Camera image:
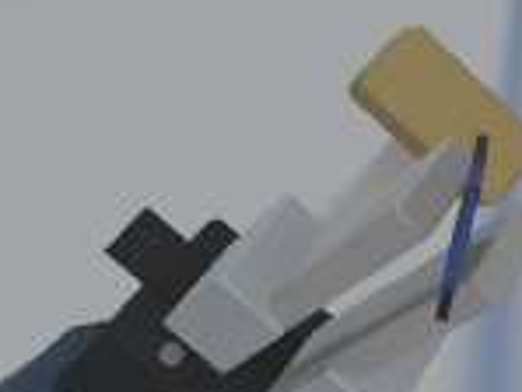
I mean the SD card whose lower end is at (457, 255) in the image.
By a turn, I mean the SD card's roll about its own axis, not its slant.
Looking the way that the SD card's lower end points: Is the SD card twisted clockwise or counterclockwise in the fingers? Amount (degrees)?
Clockwise, 30°
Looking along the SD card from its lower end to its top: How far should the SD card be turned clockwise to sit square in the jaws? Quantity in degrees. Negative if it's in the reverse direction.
30
